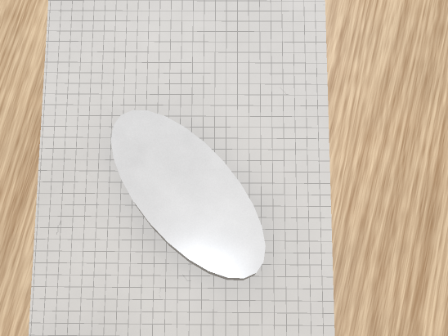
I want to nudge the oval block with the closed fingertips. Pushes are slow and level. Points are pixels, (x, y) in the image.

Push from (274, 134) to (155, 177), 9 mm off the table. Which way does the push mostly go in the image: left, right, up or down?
left

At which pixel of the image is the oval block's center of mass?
(187, 194)

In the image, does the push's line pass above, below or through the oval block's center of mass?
Above it

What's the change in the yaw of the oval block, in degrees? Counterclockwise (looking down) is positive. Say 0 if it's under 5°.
35
